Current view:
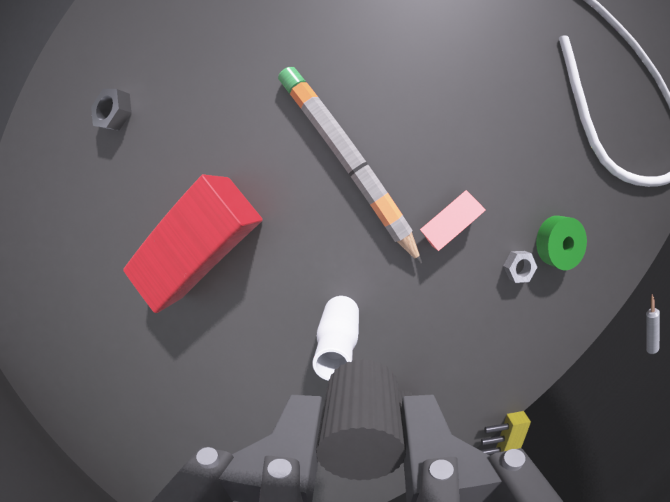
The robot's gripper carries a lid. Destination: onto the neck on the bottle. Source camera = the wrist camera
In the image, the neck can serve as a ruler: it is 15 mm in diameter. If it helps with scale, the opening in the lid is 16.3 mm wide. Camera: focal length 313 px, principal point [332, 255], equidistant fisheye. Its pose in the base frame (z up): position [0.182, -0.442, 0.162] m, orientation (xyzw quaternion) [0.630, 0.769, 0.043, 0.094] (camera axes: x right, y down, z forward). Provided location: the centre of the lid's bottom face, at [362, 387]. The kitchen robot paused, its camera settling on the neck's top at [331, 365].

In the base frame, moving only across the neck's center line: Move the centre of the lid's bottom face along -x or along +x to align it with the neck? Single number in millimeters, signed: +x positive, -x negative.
13

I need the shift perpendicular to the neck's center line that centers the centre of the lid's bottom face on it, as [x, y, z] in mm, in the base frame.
[12.5, -9.3, 0.0]

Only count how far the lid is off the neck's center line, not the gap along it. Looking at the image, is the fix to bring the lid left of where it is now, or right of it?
The fix is to bring it left.

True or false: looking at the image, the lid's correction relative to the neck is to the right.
False

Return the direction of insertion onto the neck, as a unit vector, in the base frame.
[0.00, 0.00, -1.00]

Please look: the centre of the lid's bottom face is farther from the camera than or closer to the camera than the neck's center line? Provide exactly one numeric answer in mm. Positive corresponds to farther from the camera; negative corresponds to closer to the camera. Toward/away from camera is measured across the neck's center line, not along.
-11

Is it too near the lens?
Yes

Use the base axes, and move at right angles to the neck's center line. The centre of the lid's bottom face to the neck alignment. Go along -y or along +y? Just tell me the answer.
-y

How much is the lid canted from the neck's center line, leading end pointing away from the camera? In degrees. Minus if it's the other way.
-5
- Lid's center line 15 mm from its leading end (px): [361, 424]
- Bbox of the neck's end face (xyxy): [312, 348, 351, 381]
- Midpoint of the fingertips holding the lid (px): [362, 410]
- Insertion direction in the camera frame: [0.09, -0.19, 0.98]
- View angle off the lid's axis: 39°
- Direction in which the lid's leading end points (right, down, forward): [0.09, -0.26, 0.96]

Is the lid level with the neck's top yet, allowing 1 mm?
No
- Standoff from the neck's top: 29 mm
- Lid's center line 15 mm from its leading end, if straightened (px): [362, 421]
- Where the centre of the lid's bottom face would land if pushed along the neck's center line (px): [362, 342]
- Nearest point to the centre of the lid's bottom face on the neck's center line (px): [322, 413]
